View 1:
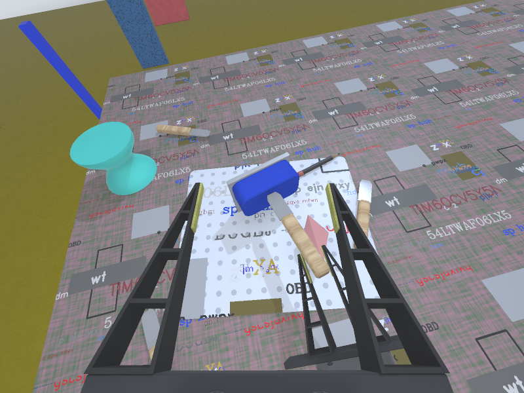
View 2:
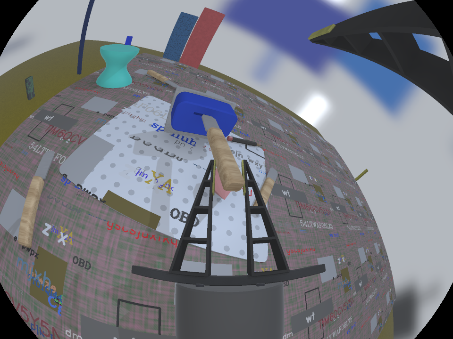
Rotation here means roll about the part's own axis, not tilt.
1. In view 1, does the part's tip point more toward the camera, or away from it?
away
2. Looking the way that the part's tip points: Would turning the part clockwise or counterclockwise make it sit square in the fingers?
counterclockwise
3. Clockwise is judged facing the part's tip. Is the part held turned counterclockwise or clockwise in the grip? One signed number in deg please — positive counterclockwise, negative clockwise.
24.8
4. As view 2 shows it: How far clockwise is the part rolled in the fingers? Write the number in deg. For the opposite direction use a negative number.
24.8
